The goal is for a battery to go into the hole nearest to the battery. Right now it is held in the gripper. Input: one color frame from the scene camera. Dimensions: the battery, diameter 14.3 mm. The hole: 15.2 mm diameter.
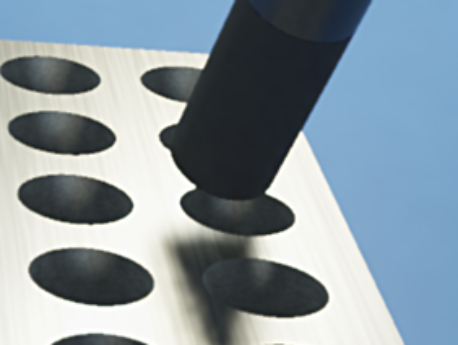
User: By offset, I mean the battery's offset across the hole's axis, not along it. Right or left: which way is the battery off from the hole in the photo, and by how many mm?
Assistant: Left, 3 mm

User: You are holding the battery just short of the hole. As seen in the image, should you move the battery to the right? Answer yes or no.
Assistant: Yes

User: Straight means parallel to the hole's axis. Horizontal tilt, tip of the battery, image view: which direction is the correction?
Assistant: Right

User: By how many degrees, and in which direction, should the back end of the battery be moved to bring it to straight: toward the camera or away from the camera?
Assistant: 17°, away from the camera

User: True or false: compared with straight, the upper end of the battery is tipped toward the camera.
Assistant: True

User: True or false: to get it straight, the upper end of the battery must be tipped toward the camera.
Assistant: False
